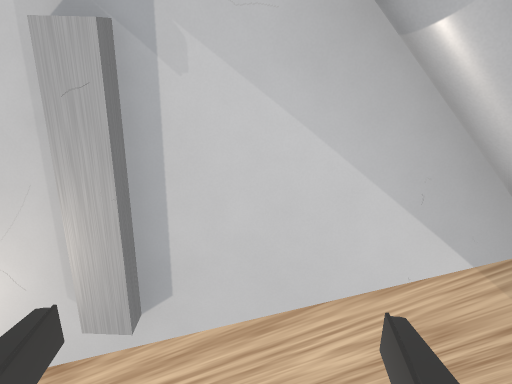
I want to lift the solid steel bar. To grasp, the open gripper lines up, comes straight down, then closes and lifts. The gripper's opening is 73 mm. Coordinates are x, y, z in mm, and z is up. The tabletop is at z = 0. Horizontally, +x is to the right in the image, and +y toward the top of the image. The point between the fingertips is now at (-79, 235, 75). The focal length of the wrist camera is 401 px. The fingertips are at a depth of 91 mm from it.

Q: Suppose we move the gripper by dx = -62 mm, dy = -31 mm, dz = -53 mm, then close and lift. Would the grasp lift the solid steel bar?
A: No.
